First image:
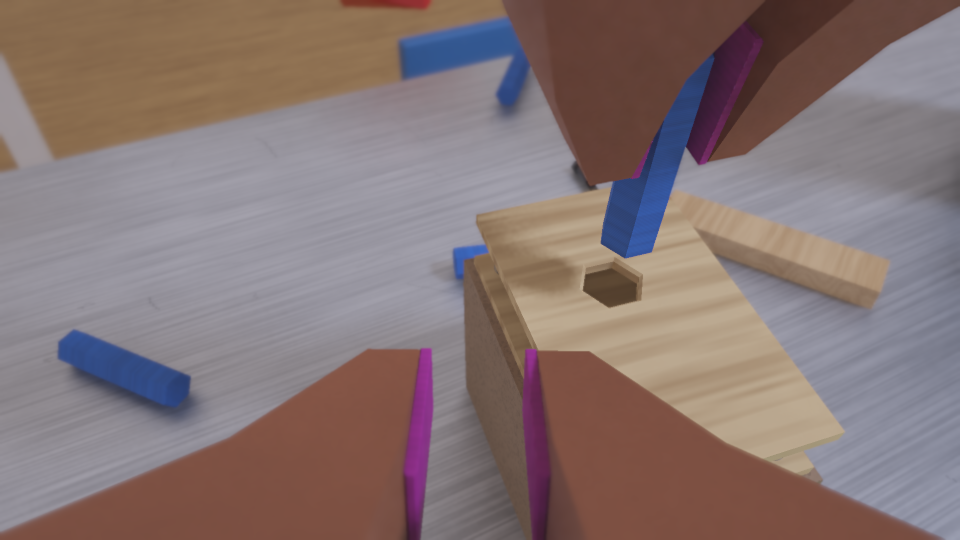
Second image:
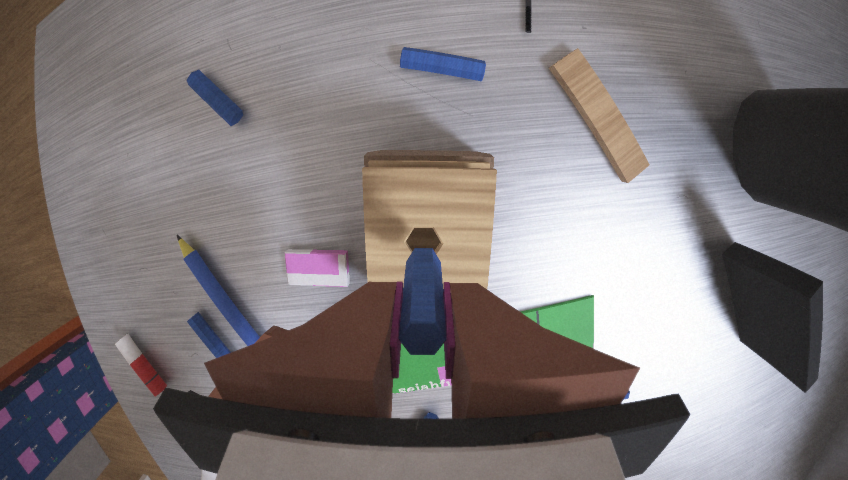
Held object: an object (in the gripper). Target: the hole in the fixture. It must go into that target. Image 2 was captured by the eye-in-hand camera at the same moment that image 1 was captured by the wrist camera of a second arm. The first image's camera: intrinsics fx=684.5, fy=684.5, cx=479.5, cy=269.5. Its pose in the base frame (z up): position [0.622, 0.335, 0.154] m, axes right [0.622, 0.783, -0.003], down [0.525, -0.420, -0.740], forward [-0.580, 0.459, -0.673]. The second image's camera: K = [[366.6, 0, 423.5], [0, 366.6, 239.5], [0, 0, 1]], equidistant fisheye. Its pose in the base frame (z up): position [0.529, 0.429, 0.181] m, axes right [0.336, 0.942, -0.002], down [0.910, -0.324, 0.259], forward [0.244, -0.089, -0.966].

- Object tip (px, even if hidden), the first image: (626, 239)
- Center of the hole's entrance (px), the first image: (611, 281)
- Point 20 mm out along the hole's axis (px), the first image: (631, 208)
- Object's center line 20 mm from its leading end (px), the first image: (650, 153)
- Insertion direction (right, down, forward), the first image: [-0.03, 0.66, 0.75]
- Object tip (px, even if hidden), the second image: (423, 261)
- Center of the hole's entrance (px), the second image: (423, 243)
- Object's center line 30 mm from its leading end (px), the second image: (422, 314)
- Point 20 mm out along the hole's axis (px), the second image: (422, 269)
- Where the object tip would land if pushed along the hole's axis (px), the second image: (423, 245)
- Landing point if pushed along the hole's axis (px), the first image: (613, 284)
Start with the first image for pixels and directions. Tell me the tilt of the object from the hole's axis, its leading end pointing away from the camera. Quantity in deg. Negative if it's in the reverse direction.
0
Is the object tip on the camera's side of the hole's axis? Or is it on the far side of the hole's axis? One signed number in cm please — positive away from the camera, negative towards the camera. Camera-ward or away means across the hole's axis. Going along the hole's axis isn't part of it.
-0.05
